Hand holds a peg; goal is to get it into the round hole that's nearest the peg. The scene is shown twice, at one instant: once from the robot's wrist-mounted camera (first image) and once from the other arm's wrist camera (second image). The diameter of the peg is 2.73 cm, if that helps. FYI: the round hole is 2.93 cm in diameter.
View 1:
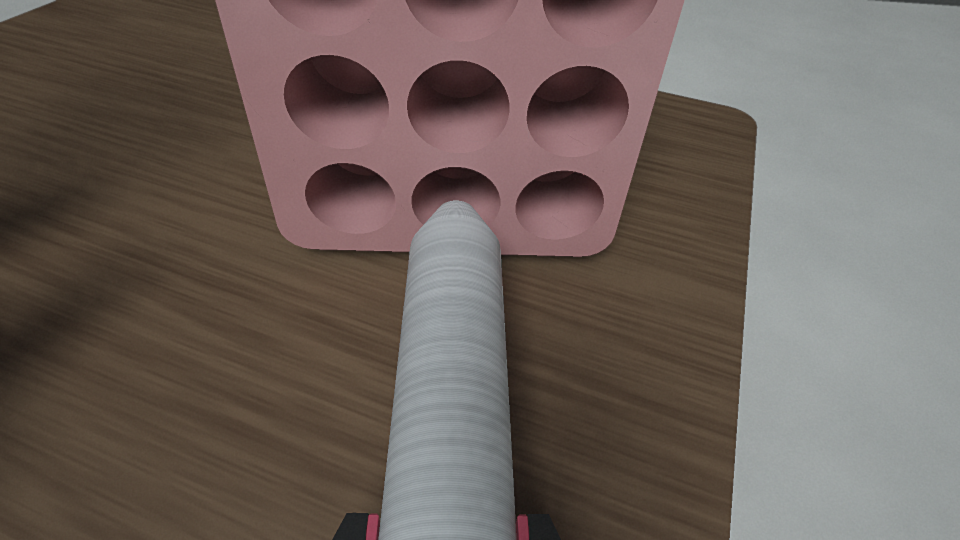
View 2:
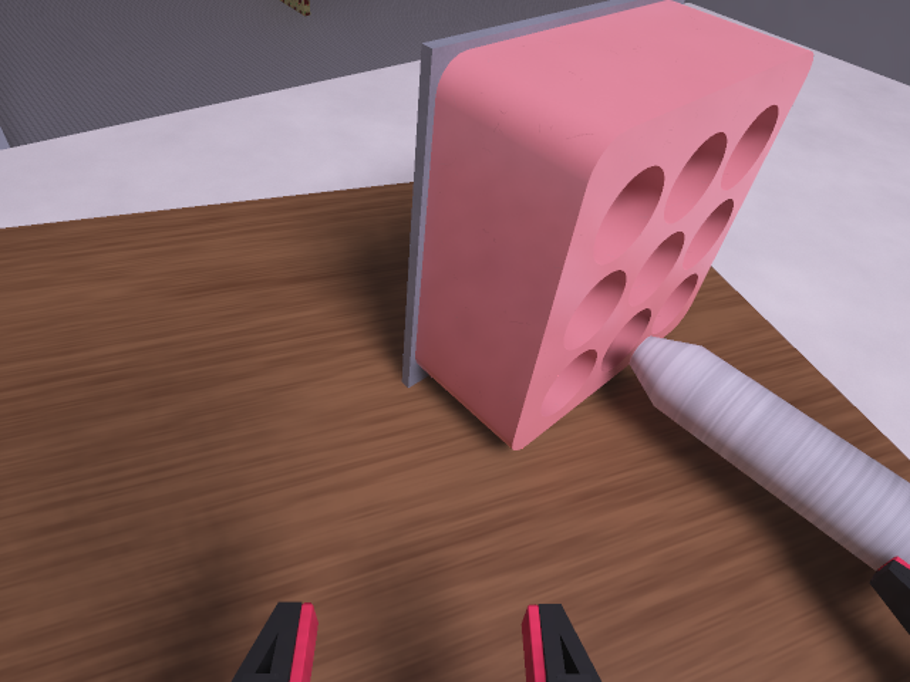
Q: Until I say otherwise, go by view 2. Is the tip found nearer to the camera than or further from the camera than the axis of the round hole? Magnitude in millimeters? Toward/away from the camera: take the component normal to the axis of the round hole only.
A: 0.2 mm further
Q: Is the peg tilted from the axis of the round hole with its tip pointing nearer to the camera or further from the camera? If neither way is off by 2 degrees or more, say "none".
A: none
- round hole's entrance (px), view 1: [456, 203]
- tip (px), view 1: [456, 216]
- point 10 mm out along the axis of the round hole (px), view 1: [455, 223]
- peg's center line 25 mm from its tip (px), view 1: [454, 272]
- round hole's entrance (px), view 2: [626, 340]
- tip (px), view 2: [640, 350]
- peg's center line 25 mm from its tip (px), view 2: [698, 391]
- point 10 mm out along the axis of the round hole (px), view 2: [648, 356]
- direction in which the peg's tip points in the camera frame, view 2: [-0.68, -0.57, 0.47]
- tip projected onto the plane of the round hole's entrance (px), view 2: [626, 340]
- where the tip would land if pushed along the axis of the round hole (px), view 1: [456, 203]
